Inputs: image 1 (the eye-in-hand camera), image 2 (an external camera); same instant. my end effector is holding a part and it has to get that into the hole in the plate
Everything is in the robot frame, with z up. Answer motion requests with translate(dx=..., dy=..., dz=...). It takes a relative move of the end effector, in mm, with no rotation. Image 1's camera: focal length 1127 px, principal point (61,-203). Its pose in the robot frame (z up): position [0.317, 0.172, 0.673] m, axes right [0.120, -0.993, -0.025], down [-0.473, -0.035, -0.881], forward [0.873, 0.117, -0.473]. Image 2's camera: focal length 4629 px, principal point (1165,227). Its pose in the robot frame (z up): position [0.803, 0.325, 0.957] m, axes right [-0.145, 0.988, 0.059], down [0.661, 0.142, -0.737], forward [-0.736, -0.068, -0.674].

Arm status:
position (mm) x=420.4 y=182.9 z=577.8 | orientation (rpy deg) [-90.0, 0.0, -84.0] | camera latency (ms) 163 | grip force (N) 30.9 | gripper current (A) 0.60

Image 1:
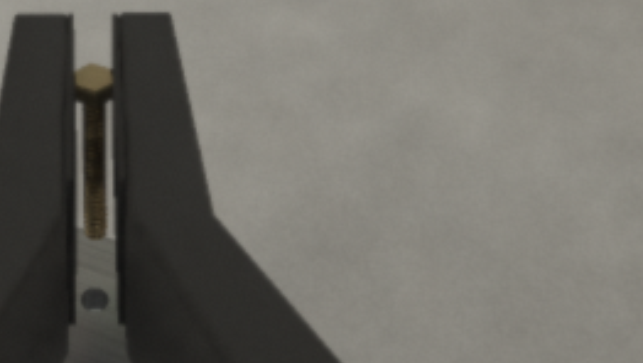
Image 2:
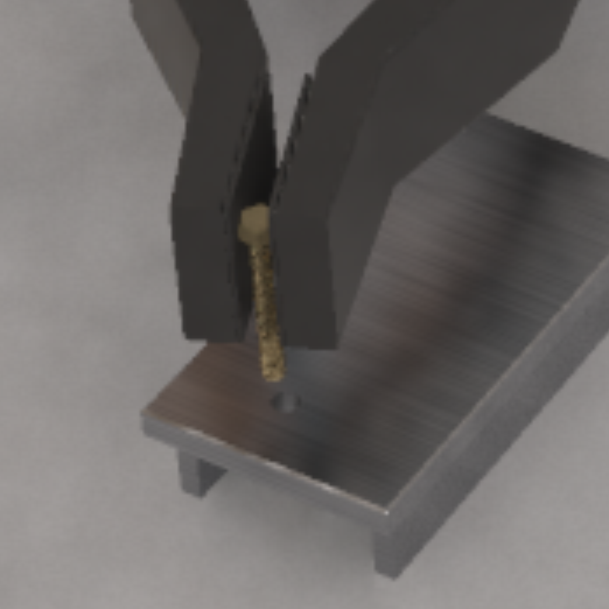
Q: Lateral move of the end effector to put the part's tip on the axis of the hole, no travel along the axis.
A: translate(dx=-3.5, dy=-0.1, dz=0.0)

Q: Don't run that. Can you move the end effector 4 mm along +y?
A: translate(dx=0.0, dy=4.0, dz=0.0)
